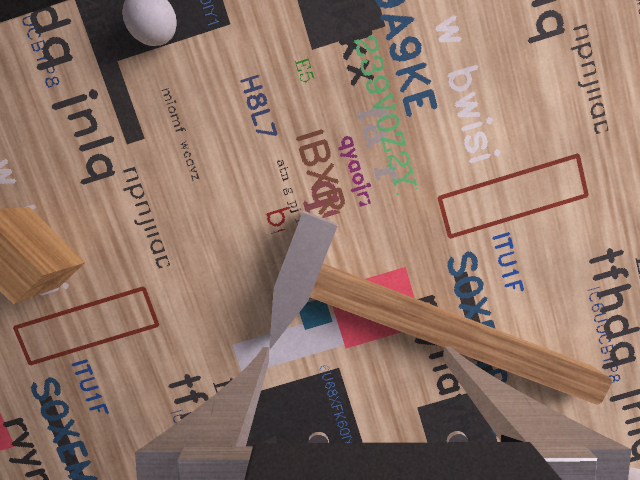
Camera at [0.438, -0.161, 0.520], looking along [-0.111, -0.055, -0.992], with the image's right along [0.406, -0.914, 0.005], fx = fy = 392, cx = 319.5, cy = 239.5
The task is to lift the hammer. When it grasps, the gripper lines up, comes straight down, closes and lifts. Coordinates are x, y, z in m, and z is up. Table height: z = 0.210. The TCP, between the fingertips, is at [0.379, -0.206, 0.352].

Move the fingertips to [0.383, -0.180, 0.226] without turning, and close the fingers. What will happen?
It's held firmly, and lifts cleanly.

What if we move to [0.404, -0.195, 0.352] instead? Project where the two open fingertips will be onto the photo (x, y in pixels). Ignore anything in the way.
[266, 293] and [445, 292]

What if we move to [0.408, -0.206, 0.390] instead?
[288, 325] and [515, 324]

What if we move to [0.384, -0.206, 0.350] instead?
[273, 342] and [446, 341]

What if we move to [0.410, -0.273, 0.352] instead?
[433, 351] and [607, 350]
